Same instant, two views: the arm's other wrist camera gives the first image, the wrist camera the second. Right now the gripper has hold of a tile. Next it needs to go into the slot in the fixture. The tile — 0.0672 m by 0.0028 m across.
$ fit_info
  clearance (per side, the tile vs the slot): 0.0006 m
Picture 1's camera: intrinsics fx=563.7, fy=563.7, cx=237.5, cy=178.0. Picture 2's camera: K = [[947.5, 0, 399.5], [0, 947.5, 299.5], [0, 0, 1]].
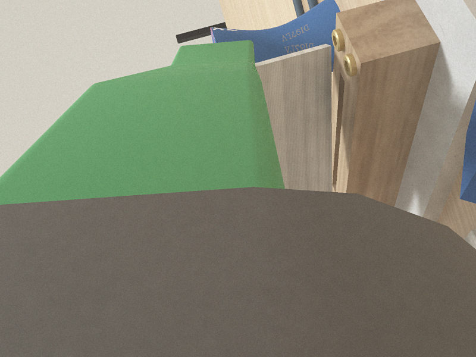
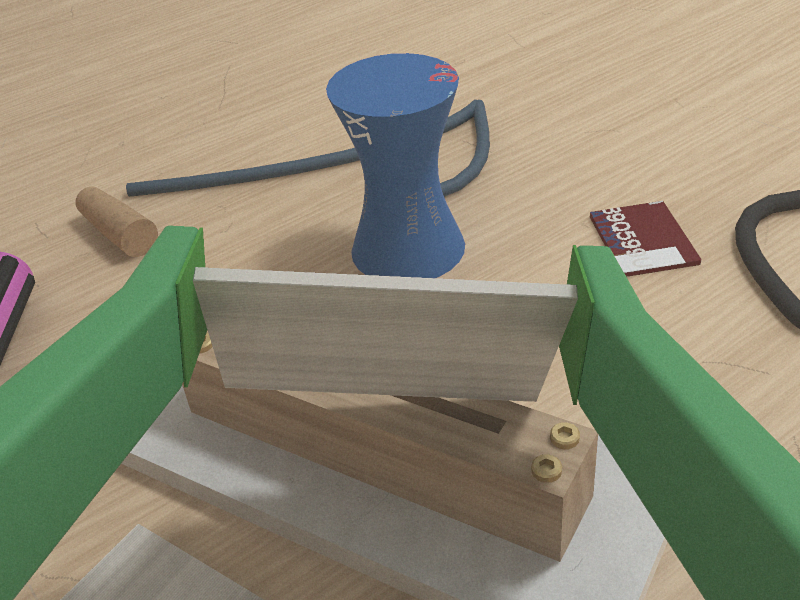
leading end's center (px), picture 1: [329, 144]
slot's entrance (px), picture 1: [337, 141]
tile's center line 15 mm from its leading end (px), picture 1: [292, 157]
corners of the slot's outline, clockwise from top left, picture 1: [340, 71], [344, 81], [335, 192], [332, 184]
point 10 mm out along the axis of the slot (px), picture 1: [309, 148]
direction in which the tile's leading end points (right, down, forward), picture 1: [0.87, -0.31, 0.38]
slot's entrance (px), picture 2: [365, 379]
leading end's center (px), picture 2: [381, 389]
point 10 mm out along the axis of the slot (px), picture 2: [360, 346]
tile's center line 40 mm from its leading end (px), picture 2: [385, 297]
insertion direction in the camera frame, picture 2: [0.08, 0.76, 0.64]
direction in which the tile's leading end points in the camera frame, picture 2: [-0.04, 0.49, 0.87]
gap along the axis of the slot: 0.005 m
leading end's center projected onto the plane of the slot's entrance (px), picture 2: [383, 404]
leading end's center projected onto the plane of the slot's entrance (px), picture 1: [343, 140]
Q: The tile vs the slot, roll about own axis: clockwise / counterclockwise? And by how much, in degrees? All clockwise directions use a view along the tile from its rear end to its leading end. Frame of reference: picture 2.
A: counterclockwise, 27.3 deg
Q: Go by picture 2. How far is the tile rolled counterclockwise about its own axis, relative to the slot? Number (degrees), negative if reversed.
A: 27.3
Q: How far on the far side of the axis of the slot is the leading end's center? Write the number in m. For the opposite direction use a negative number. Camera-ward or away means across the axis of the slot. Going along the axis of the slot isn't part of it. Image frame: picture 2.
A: -0.009
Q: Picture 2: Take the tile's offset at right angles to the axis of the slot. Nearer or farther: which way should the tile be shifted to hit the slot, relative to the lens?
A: Farther
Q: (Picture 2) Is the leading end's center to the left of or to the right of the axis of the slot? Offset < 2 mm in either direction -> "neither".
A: right
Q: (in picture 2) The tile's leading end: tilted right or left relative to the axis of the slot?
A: left
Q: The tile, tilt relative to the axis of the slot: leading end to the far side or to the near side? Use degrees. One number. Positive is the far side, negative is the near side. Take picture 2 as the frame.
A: 21.0
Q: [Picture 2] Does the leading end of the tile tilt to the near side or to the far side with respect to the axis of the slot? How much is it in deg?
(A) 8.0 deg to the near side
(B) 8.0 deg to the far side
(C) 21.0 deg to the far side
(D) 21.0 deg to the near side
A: C
